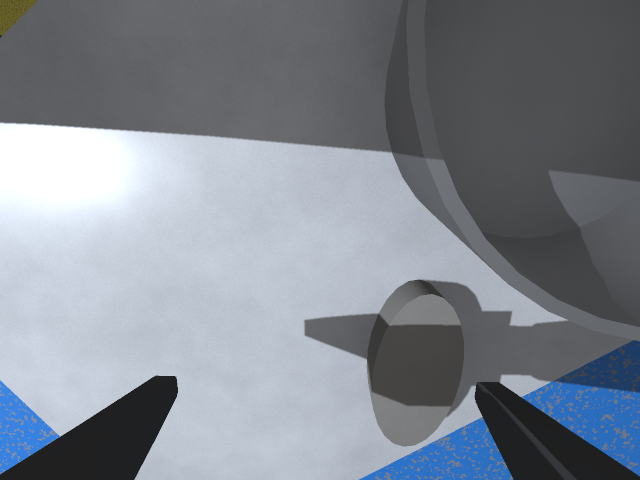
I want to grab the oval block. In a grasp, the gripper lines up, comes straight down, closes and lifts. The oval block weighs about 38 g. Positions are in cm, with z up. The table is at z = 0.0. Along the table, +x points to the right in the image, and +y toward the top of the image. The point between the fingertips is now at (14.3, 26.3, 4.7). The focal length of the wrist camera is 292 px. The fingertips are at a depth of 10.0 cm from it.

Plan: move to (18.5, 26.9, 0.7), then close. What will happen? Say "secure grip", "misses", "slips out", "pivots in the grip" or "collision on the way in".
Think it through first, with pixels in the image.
Open fingertips: (307, 313) and (526, 316)
Their height above the table: 0.7 cm
Way in: clear.
The fingers overlap it by 1.0 cm from their tips.
Width at the pads: 3.4 cm
Once gripped, the pads press on it about 15° from head-on.
Weight: about 38 g
Center of mass: (411, 363), 2.5 cm horizontally from the middle of where it's gripped
The pads can hold that.
Answer: secure grip
